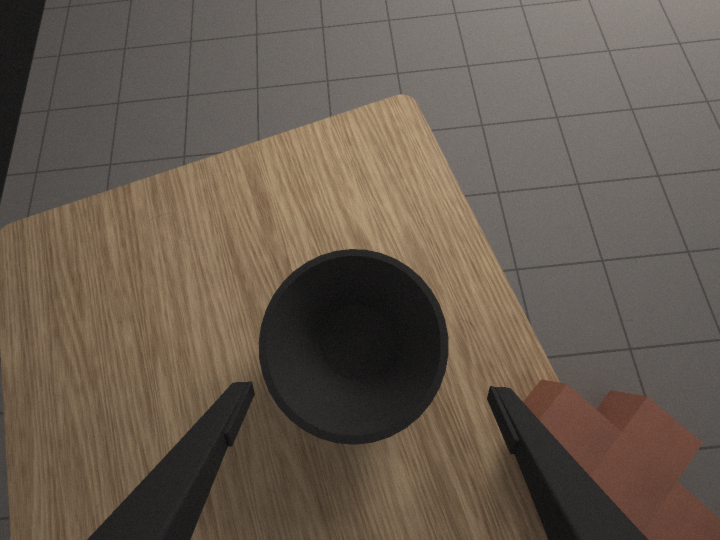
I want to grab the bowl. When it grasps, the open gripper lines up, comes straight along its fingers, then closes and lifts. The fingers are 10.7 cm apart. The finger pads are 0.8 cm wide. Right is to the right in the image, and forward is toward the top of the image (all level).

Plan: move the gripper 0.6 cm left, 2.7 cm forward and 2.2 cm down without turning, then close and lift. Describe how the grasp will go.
It's held firmly, and lifts cleanly.

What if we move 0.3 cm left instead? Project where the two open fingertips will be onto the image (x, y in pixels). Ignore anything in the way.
(248, 387) and (482, 392)

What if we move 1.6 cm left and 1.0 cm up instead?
(208, 390) and (457, 395)

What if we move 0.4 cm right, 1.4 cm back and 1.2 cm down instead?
(267, 414) and (489, 419)

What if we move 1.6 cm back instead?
(250, 424) and (491, 430)

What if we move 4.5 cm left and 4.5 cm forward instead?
(173, 291) and (385, 293)

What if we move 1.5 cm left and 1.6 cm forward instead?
(224, 352) and (450, 355)
